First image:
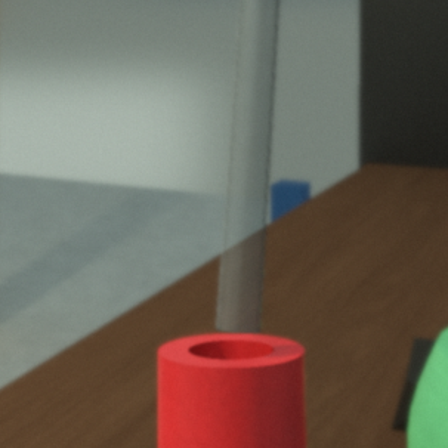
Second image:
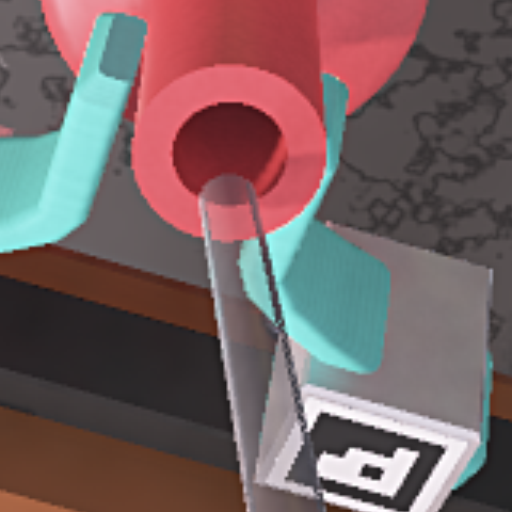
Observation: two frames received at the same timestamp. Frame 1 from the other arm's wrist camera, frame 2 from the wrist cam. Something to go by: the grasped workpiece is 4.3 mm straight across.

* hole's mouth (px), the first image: (231, 349)
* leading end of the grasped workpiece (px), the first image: (238, 329)
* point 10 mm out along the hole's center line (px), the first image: (229, 245)
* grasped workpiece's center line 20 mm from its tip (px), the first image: (251, 123)
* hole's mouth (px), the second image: (229, 154)
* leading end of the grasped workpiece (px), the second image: (228, 201)
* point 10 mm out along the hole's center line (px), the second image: (227, 224)
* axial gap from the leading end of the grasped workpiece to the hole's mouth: 2.3 mm
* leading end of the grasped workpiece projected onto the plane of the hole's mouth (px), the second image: (228, 185)
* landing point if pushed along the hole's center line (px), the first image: (238, 355)

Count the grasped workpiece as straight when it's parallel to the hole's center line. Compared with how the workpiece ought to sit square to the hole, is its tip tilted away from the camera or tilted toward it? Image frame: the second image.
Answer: Away from the camera

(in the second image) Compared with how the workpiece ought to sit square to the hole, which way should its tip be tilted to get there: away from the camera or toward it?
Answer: Toward it

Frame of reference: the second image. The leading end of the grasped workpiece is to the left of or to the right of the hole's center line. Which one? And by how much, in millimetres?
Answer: 0.0 mm

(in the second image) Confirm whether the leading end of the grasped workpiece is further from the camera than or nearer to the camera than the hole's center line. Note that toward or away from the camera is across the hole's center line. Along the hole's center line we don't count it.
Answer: further

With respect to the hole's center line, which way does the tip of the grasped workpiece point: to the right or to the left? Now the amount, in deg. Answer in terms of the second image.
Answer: 6 degrees left

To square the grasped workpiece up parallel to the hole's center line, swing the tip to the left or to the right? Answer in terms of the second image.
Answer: right

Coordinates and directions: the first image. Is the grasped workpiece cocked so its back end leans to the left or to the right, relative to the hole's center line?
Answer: right

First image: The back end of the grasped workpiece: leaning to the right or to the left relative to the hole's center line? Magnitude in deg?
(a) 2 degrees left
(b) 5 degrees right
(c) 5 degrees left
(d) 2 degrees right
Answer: b
